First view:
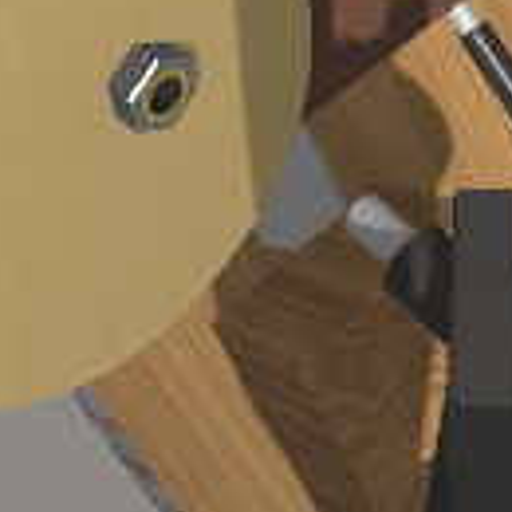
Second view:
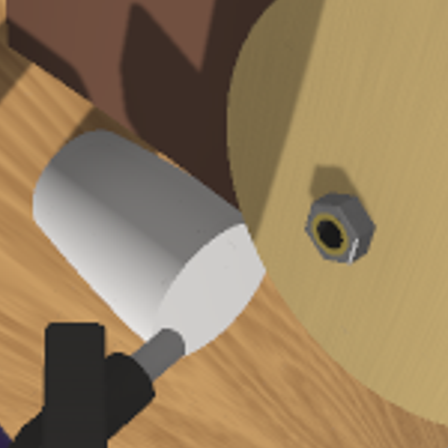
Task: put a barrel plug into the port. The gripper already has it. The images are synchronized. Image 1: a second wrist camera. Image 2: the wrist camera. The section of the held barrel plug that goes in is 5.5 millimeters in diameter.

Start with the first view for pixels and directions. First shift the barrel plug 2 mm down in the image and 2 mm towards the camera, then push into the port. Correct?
Not yet. That move goes the wrong way. Tilt the barrel plug's back end 6 degrees up in the image and 5 degrees away from the camera, pivoting on its tip. Move the barrel plug 2 mm down in the image and 2 mm away from the camera. Then slide it straight in.
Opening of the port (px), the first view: (165, 95)
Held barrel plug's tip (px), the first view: (358, 210)
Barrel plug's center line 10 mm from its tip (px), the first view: (411, 256)
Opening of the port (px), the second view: (329, 234)
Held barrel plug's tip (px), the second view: (175, 339)
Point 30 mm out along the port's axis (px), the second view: (213, 307)
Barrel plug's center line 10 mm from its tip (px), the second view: (135, 374)
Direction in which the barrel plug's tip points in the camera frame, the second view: [0.70, -0.57, 0.43]
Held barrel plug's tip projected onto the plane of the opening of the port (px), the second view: (324, 245)
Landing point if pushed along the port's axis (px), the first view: (164, 78)
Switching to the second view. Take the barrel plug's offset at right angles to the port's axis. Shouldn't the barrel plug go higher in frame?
Yes
